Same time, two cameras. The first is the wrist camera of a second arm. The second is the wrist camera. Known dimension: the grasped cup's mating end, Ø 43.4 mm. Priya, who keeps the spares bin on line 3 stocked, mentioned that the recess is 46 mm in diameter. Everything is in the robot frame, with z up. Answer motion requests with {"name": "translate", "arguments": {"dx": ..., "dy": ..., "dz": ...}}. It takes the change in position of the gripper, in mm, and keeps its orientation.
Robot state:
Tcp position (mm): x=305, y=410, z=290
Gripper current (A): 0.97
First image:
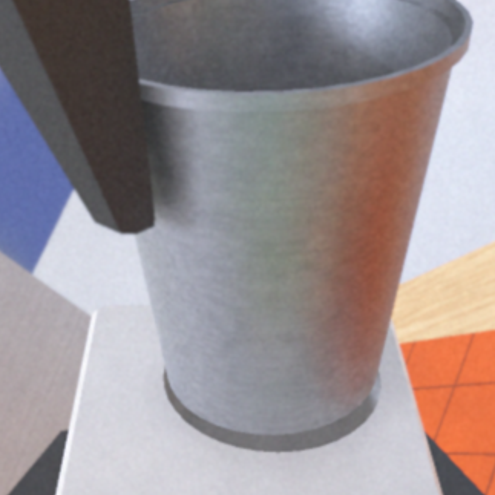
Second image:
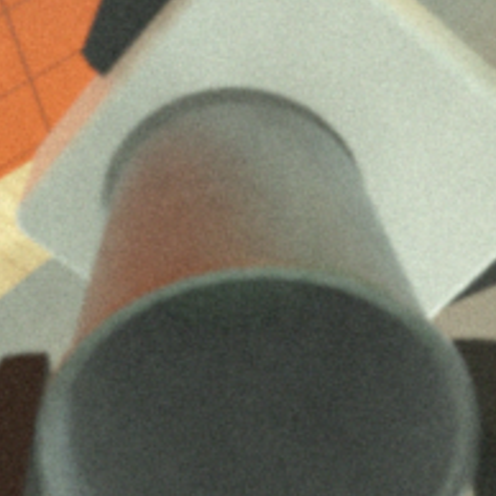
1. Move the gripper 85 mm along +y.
{"name": "translate", "arguments": {"dx": 0, "dy": 85, "dz": 0}}
